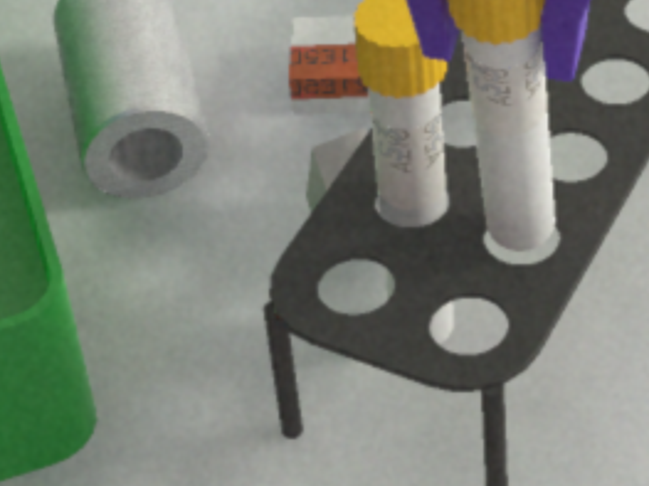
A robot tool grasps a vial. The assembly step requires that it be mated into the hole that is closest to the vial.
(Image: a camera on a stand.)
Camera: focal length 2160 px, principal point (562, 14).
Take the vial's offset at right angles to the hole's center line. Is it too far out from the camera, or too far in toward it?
Too far out from the camera, 1.2 mm.
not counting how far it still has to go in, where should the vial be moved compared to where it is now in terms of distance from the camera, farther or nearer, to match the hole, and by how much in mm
nearer, 1.2 mm
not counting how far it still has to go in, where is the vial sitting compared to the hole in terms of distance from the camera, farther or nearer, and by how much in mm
farther, 1.2 mm
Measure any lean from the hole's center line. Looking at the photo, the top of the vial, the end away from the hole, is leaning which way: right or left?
left
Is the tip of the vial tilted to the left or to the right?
The tip is tilted to the right.
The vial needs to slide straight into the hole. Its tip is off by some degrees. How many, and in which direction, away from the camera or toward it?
13 degrees, away from the camera.
